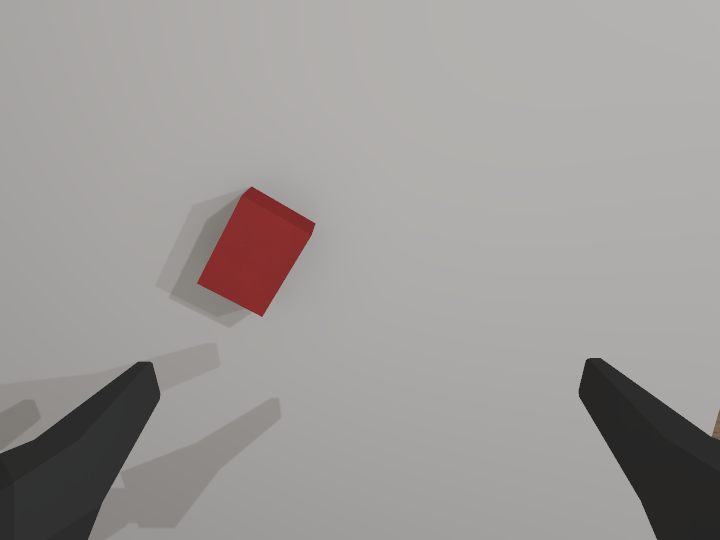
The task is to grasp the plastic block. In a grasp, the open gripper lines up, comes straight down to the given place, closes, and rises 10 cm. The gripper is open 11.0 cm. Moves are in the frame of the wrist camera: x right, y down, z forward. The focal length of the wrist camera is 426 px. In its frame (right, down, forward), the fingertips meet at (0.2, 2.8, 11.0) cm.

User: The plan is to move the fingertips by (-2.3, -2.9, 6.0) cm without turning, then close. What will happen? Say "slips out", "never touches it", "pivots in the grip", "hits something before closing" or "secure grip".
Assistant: secure grip

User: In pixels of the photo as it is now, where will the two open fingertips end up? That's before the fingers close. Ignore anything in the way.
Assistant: (169, 268) and (444, 265)

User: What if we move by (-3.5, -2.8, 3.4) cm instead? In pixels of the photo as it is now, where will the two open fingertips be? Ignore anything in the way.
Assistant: (100, 269) and (424, 266)

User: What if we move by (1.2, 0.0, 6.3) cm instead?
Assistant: (260, 339) and (530, 337)

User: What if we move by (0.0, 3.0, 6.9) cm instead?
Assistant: (234, 406) and (495, 405)
